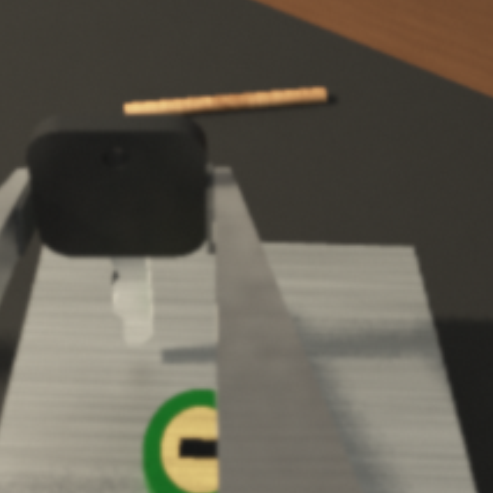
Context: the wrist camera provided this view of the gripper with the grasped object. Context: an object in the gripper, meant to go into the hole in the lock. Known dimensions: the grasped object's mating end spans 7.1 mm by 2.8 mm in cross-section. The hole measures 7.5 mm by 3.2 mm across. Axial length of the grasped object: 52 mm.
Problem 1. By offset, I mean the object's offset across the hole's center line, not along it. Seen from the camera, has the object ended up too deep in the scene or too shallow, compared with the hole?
Too deep
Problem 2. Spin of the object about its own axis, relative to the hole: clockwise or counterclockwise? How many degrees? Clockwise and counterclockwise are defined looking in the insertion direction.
counterclockwise, 1°
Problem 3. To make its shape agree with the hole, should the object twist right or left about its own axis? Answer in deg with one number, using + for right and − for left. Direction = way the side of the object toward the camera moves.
-1
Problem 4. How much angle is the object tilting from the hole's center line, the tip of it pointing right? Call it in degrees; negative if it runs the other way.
+1
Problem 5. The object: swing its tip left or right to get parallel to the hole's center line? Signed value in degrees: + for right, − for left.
-1
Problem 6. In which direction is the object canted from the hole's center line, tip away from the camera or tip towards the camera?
towards
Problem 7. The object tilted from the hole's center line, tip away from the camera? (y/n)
no
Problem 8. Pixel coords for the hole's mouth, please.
(201, 448)
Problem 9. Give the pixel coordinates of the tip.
(134, 339)
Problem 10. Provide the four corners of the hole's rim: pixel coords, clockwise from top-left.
(179, 437), (224, 438), (223, 460), (178, 458)
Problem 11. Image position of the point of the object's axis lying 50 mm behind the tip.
(115, 130)
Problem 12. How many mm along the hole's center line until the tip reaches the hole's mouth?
1.5 mm
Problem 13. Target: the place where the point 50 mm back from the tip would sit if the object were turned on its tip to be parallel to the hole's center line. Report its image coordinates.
(122, 143)
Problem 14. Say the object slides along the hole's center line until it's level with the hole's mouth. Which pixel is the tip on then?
(134, 344)
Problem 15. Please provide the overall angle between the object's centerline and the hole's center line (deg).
3°
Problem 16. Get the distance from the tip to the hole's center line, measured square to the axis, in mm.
21.6 mm
